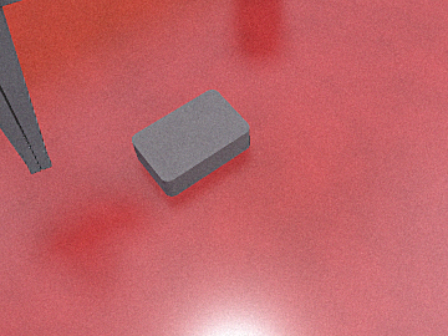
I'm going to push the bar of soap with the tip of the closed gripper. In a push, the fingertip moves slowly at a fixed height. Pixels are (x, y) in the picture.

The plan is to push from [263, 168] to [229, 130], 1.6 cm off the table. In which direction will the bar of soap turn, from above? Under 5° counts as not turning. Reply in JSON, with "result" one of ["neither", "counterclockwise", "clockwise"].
{"result": "counterclockwise"}
